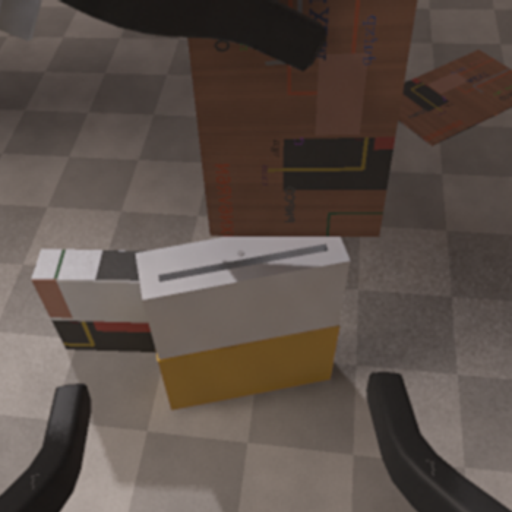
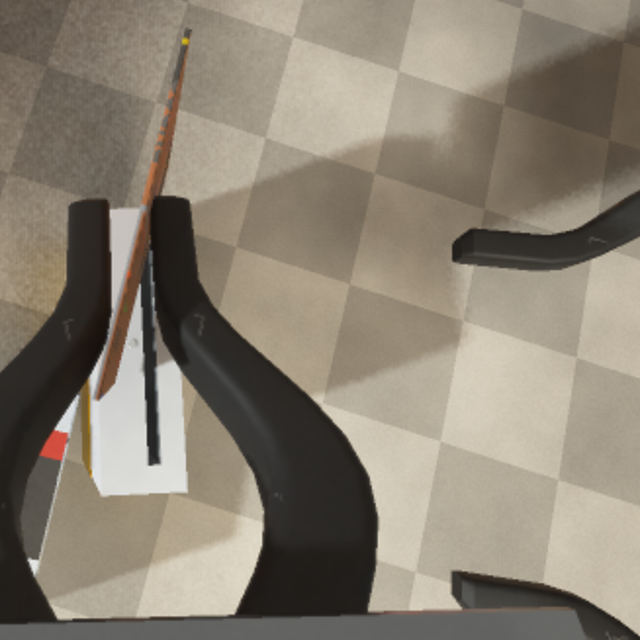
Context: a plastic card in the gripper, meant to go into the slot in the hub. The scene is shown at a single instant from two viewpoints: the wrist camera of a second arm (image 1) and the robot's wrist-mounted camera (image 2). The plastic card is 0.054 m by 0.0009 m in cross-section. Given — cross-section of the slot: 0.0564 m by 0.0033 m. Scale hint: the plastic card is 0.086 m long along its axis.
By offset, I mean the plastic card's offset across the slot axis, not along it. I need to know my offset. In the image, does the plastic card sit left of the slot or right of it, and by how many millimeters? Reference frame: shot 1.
Right of it, 16 mm
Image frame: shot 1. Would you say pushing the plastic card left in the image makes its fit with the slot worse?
No
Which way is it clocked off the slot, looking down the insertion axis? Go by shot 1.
Clockwise
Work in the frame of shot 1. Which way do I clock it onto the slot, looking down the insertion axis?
Counterclockwise
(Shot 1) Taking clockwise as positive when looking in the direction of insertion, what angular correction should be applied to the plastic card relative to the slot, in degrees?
-16°
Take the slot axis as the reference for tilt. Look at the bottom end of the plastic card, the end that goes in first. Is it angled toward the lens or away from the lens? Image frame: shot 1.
toward
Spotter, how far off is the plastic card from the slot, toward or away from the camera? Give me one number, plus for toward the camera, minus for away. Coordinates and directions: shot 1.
-6 mm
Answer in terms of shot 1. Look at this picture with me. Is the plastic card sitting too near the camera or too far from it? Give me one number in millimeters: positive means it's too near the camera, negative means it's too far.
-6 mm
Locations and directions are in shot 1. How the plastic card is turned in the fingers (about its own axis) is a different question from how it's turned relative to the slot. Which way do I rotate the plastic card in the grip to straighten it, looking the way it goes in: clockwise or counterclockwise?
counterclockwise
